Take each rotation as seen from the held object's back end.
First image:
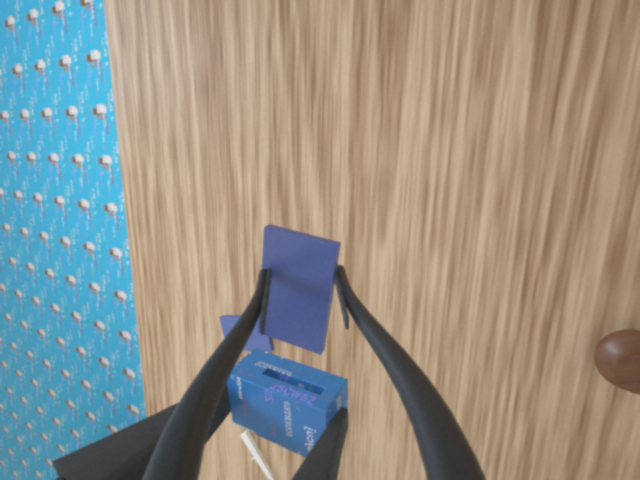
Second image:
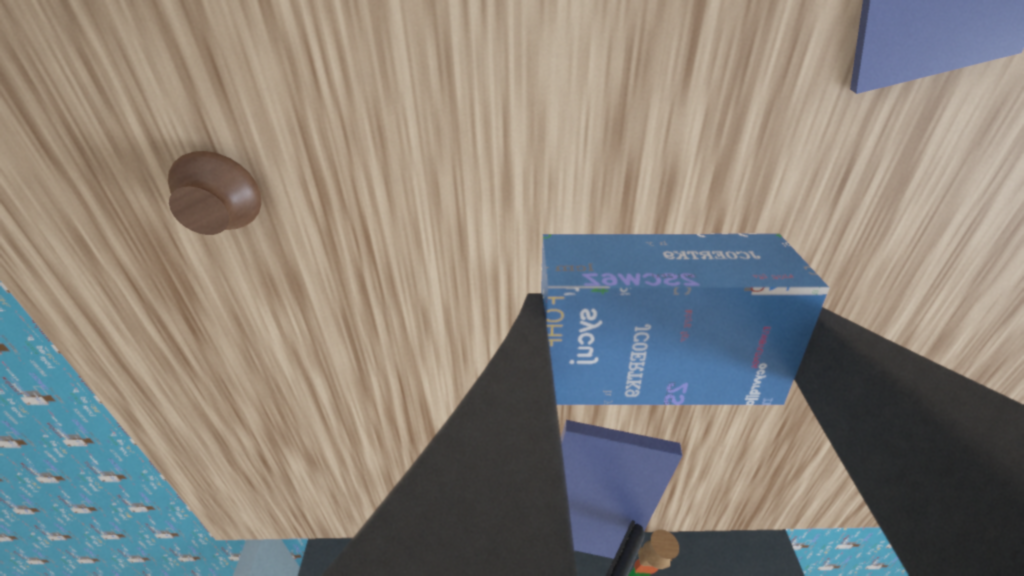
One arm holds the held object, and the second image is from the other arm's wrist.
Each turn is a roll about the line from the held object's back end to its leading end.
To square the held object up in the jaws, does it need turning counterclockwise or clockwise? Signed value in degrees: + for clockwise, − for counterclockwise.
-25
